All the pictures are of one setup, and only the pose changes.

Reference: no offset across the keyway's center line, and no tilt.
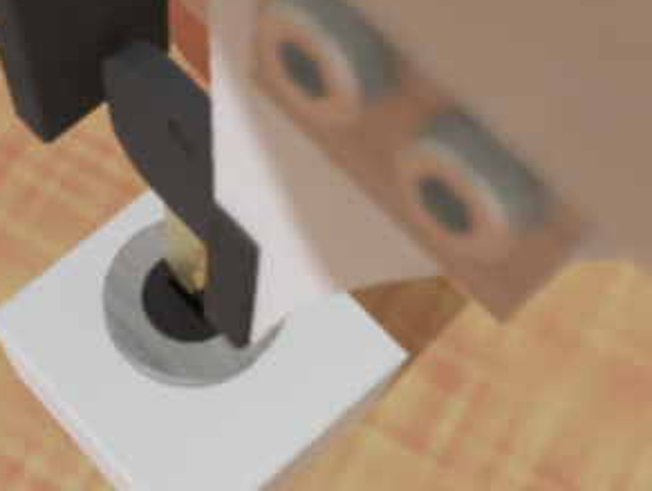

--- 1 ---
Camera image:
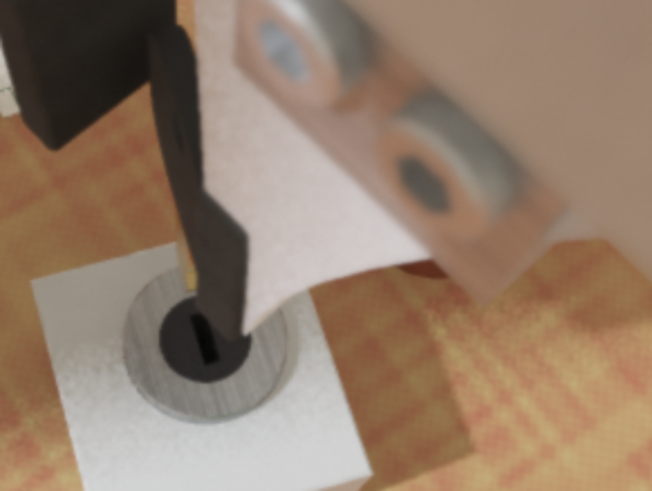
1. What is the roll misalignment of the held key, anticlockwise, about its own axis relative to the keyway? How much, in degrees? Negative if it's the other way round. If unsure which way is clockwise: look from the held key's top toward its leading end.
-1
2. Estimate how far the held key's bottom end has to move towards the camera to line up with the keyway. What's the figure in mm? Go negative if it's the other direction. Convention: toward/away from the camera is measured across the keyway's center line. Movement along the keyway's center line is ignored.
2.1
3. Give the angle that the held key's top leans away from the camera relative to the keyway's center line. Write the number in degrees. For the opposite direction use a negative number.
0
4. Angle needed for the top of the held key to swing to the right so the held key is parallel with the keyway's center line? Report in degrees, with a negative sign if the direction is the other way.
0
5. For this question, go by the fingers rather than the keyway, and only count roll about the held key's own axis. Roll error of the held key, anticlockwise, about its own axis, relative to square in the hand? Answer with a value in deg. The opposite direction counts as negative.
-26
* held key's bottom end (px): (191, 283)
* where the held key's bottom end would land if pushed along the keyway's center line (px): (190, 323)
